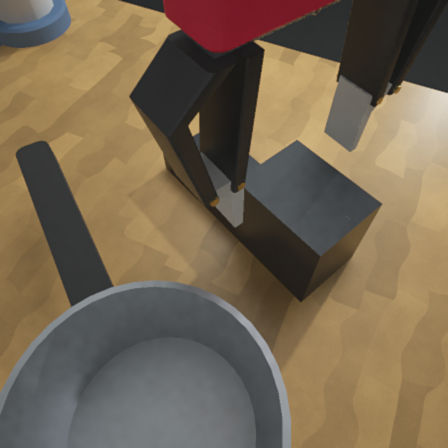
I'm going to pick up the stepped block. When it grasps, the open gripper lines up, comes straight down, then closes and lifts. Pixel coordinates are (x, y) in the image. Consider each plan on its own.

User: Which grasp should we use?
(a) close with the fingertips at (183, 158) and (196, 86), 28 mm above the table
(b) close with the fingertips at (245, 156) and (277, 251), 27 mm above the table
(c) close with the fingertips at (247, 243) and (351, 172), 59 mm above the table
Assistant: (c)

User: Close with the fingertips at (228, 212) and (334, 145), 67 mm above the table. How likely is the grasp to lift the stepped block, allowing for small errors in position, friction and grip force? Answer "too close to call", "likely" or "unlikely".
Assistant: too close to call

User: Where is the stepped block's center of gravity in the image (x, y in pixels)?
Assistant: (276, 209)

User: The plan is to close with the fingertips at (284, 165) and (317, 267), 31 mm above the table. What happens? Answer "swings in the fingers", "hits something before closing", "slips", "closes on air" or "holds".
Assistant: hits something before closing

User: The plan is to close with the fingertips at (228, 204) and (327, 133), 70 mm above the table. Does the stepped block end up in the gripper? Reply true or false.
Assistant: false
